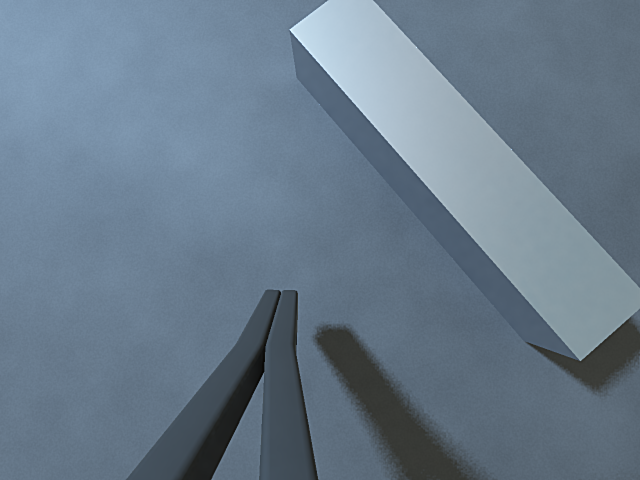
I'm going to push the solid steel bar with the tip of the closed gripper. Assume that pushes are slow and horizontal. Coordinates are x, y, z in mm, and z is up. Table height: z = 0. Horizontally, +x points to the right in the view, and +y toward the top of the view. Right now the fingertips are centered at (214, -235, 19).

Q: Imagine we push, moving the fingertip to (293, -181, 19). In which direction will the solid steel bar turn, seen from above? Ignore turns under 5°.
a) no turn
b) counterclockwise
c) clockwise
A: b
